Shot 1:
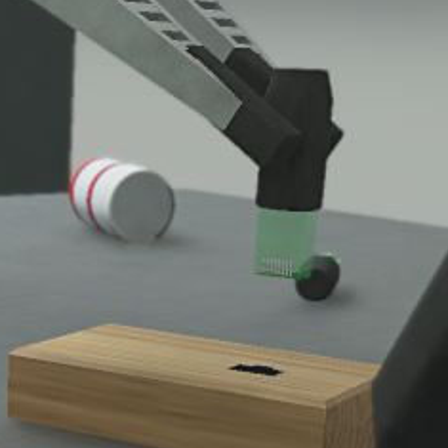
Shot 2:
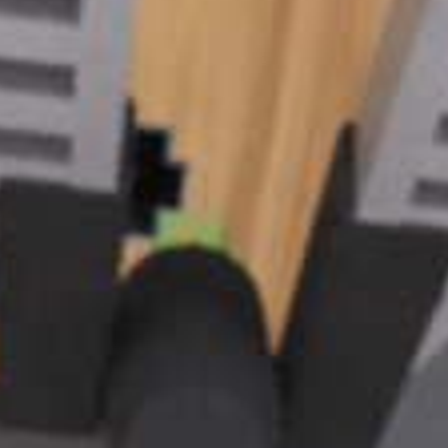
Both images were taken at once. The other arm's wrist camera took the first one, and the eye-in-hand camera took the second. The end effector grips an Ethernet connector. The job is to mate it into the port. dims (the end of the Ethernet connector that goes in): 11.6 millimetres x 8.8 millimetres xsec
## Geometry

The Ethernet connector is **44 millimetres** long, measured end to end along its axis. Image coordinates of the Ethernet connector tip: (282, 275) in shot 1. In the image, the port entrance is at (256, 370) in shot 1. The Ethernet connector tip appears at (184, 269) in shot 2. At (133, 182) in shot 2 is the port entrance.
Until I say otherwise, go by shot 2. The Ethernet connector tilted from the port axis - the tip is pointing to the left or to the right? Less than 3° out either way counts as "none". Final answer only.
none

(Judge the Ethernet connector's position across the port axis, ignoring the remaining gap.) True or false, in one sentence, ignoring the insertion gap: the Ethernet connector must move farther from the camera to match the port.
False, it must not move farther from the camera.
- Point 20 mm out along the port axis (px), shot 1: (264, 283)
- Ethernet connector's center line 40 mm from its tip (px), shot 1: (299, 88)
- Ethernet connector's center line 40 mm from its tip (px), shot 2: (193, 435)
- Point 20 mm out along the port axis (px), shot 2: (133, 239)
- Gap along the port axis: 21.6 mm
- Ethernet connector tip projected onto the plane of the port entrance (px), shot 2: (179, 205)
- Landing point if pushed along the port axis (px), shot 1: (273, 367)

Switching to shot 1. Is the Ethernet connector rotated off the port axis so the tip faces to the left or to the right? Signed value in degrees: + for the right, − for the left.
+0.2

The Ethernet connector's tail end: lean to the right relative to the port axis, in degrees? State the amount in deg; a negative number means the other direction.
-0.2

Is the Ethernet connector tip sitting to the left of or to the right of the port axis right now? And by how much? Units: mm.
Right, 3.9 mm

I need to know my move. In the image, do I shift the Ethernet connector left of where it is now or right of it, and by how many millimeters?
Left of it, 3.9 mm
